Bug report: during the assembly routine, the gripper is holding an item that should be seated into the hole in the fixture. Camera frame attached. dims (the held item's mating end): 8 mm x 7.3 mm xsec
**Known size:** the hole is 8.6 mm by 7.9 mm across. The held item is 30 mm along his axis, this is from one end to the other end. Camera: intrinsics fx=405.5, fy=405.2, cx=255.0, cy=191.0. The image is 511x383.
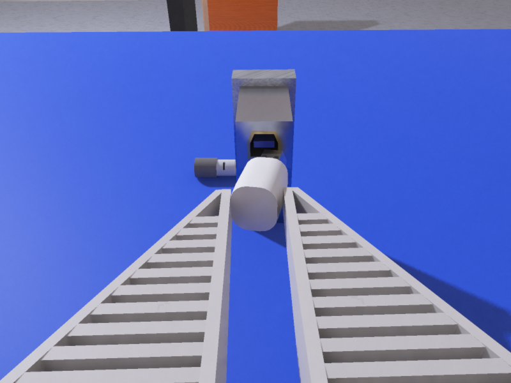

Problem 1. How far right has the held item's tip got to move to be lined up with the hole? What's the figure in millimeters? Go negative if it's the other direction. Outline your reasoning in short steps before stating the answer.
Tip at (273, 160), hole at (264, 145)
Gap along the axis ≈ 3.8 mm
Pushed straight in, it lands at (273, 154)
Its miss has a component of 8.8 px right
Scale that way ≈ 3.23 px/mm
Offset = 8.8 / 3.23 = 2.7 mm
Final answer: -2.7
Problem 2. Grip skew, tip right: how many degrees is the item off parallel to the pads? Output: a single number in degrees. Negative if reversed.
12
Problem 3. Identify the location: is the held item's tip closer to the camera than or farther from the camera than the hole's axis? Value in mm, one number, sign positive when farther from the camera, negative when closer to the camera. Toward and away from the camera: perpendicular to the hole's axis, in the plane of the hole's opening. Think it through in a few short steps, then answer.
Tip at (273, 160), hole at (264, 145)
Gap along the axis ≈ 3.8 mm
Pushed straight in, it lands at (273, 154)
Its miss has a component of 9.2 px farther from the camera
Scale that way ≈ 2.81 px/mm
Offset = 9.2 / 2.81 = 3.3 mm
Final answer: 3.3
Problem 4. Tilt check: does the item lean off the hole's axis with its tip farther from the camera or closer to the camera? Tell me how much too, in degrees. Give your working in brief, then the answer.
Tip at (273, 160)
20 mm back along its center line: (261, 191)
If it were straight, that would be at (275, 200)
The difference has a component of 8.4 px closer to the camera
At about 3.06 px/mm, that's 8.4 / 3.06 = 2.7 mm
Its rear end leans asin(2.7 / 20) = 8° that way, so its tip points farther from the camera
Final answer: 8° farther
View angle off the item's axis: 25°
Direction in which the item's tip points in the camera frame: [0.20, -0.46, 0.86]
